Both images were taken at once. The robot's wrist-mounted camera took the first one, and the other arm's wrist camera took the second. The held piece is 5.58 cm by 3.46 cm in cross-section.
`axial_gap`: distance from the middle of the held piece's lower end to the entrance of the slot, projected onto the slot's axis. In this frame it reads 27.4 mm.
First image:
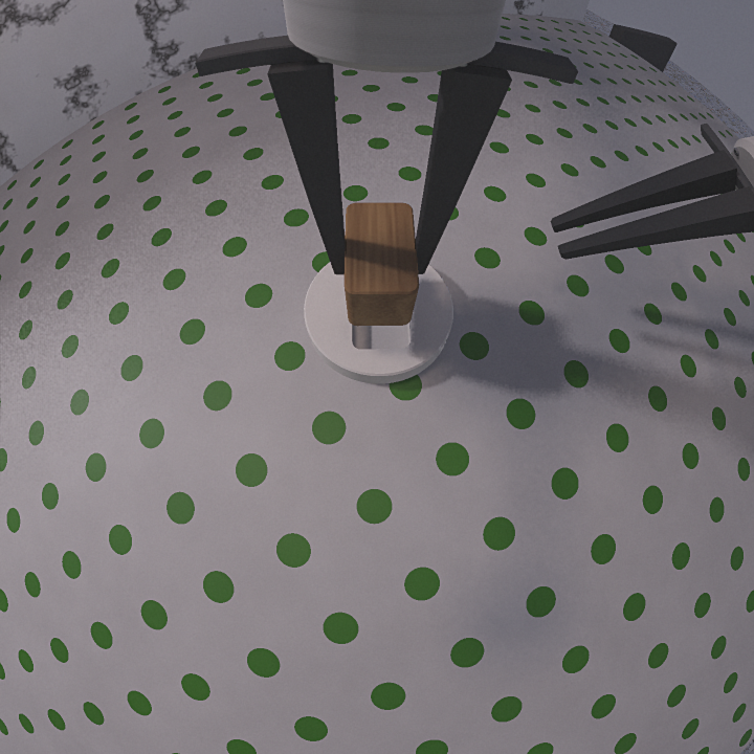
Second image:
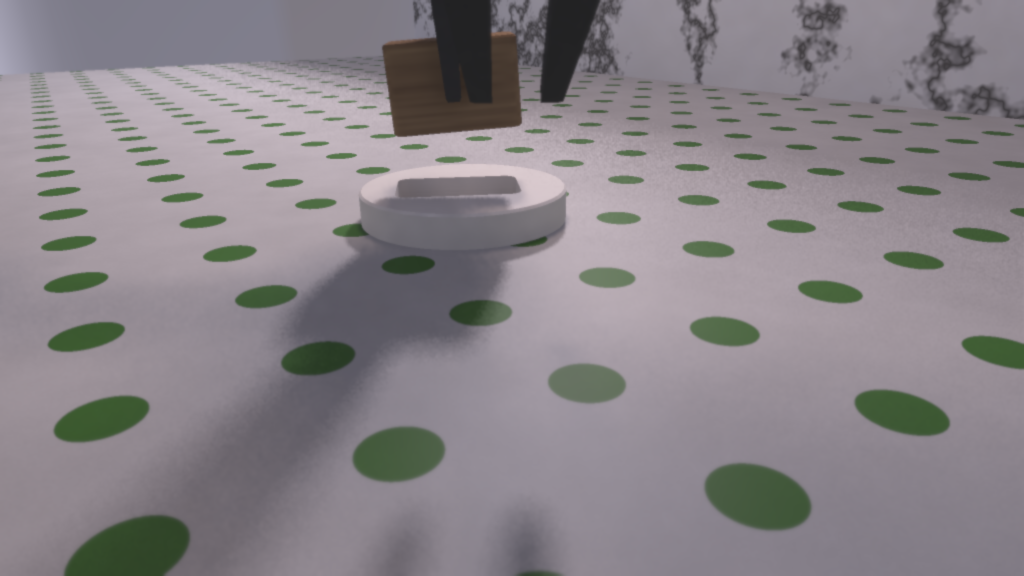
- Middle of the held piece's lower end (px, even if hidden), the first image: [378, 281]
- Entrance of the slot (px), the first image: [379, 307]
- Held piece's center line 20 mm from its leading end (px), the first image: [379, 262]
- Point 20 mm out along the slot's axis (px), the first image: [380, 290]
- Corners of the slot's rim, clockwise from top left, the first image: [350, 272], [404, 270], [411, 347], [352, 349]
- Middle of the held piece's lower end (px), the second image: [458, 125]
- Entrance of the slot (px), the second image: [457, 185]
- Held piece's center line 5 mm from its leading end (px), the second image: [457, 114]
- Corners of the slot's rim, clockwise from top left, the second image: [398, 179], [514, 175], [522, 193], [394, 198]
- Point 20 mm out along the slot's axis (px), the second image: [456, 142]
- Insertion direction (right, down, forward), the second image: [0.01, 0.92, 0.38]
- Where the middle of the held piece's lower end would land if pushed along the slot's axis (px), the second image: [460, 185]
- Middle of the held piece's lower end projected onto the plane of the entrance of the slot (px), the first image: [377, 305]
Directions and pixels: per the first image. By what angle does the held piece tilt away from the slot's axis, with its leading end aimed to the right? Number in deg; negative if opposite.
-0.4
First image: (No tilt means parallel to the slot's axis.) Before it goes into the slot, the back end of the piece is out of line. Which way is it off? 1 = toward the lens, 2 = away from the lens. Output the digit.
1
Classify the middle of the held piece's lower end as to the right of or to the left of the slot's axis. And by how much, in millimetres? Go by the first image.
1.2 mm left
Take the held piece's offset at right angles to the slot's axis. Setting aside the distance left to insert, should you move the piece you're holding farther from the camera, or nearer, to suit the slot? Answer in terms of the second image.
Nearer
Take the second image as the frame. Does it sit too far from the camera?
Yes.
